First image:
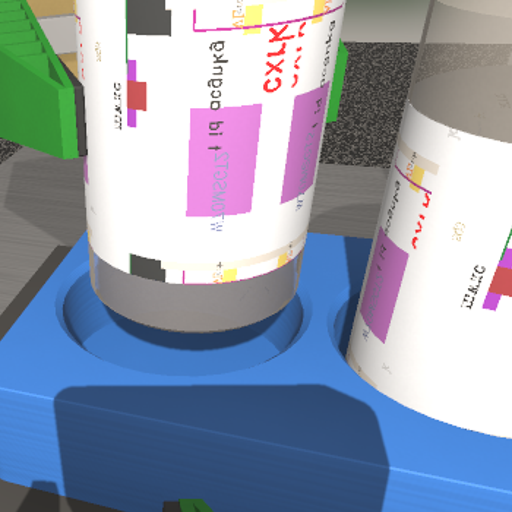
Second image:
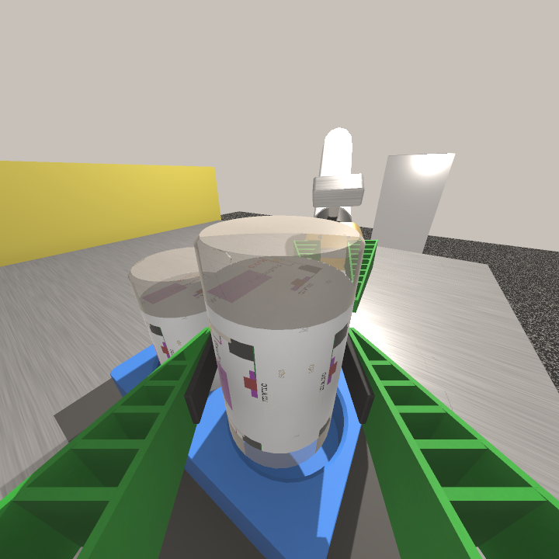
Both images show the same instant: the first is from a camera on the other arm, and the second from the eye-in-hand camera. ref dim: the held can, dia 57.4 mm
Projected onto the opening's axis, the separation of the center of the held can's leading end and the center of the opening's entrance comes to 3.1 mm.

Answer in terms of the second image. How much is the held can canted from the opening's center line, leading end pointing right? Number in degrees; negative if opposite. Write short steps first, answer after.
Leading end at [279, 407]
50 mm back along its center line: [279, 342]
If it were straight, that would be at [279, 342]
The difference has a component of 0.0 px left
At about 2.13 px/mm, that's 0.0 / 2.13 = 0.0 mm
Its rear end leans asin(0.0 / 50) = 0° that way
So: 0
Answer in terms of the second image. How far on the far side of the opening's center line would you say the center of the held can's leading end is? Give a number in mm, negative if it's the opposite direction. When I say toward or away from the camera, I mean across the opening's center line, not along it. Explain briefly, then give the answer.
The second image: leading end at [279, 407], opening at [287, 404]
The first image: leading end at [191, 278], opening at [179, 296]
Let g be the gap along the axis, d the offset away from the second image's camera, and s the offset to the right in the second image
s ≈ -4.4 mm
In the second image it looks -1.6 mm out along the axis: 0.52 g + 0.85 d + 0.02 s = -1.6
In the first image it looks 5.3 mm out along the axis: 0.85 g - 0.51 d - 0.17 s = 5.3
Solving: g = 3.1 mm, d = -3.7 mm
So: -3.7
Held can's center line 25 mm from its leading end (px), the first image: [195, 195]
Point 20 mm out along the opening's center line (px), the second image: [287, 382]
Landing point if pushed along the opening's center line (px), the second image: [279, 410]
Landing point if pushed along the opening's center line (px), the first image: [191, 287]
